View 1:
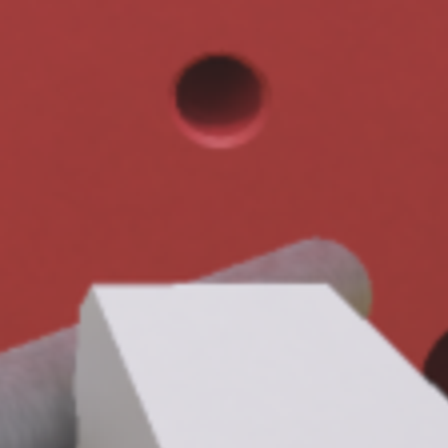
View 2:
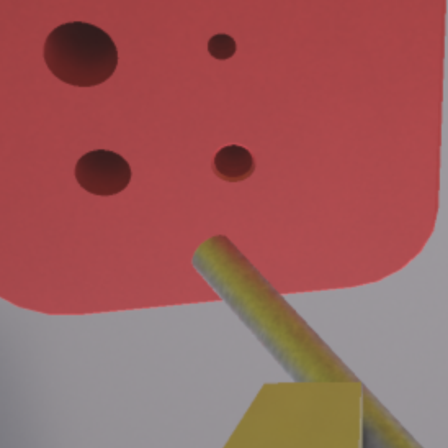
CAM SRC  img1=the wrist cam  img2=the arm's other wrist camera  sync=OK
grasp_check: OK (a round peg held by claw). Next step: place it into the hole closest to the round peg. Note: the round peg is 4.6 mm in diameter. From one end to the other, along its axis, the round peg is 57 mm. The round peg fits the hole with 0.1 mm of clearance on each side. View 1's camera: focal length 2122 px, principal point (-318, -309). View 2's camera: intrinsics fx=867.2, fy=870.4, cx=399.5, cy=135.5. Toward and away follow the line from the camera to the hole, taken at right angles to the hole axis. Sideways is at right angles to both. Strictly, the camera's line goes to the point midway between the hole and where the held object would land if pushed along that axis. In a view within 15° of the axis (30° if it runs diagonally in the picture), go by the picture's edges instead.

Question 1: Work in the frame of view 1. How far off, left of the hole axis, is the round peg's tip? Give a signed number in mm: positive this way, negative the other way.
-1.6
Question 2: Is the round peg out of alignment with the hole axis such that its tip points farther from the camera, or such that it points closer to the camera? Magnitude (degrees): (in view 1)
24° farther
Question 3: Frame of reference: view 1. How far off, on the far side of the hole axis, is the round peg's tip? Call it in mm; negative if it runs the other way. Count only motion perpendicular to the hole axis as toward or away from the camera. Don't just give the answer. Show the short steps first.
View 1: tip at (323, 289), hole at (219, 99)
View 2: tip at (211, 252), hole at (233, 162)
Let g be the gap along the axis, d the offset away from view 1's camera, and s the offset to the right in view 1
s ≈ 1.6 mm
In view 1 it looks 9.5 mm out along the axis: 0.38 g + 0.93 d - 0.02 s = 9.5
In view 2 it looks 9.4 mm out along the axis: 0.51 g - 0.77 d + 0.38 s = 9.4
Solving: g = 20.2 mm, d = 2.0 mm
So: 2.0
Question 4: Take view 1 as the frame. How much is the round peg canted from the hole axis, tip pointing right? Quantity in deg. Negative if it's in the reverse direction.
25
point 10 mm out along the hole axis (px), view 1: (244, 171)
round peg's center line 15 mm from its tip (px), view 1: (179, 350)
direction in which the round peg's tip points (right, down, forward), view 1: [0.63, 0.05, 0.78]
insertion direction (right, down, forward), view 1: [0.12, -0.18, 0.98]
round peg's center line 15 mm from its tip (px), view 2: (295, 346)
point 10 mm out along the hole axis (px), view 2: (233, 207)
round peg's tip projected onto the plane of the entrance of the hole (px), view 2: (214, 155)
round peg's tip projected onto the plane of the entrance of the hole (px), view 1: (259, 123)
